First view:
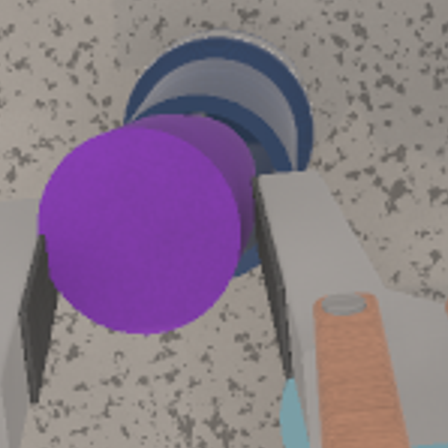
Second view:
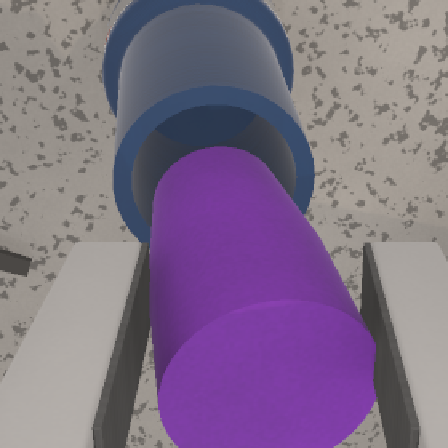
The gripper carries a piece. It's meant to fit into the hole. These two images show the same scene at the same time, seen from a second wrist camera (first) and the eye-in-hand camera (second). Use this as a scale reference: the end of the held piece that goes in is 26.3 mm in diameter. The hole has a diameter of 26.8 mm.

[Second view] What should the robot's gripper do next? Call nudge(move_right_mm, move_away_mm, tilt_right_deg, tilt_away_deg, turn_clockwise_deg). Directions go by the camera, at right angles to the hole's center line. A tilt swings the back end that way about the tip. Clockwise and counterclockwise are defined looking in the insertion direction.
nudge(0.2, -2.8, -4, -4, 0)
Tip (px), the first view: [195, 176]
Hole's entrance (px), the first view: [198, 190]
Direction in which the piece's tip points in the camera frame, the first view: [0.20, -0.05, 0.98]
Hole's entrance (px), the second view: [214, 182]
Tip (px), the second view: [216, 203]
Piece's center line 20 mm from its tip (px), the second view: [237, 273]
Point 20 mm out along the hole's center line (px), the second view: [223, 242]
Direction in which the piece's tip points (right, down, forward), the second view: [-0.19, -0.54, 0.82]
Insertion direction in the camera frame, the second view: [-0.10, -0.49, 0.87]
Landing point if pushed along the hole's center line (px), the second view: [215, 197]
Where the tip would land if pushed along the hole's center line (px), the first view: [196, 173]
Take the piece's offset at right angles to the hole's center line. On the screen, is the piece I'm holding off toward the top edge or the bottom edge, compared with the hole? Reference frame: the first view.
top
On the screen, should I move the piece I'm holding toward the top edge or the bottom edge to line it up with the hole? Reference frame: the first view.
bottom
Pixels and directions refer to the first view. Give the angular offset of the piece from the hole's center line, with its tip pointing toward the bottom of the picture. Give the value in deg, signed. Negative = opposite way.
3
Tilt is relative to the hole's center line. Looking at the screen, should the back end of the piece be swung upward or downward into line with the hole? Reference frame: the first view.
downward
